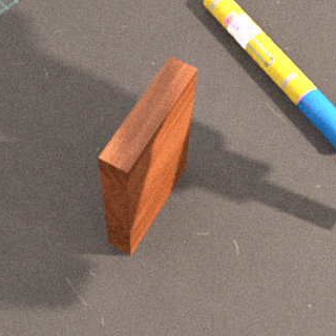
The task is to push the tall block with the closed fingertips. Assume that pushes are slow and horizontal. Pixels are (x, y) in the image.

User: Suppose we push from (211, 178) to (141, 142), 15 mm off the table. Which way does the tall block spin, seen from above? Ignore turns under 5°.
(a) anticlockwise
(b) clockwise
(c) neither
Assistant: a
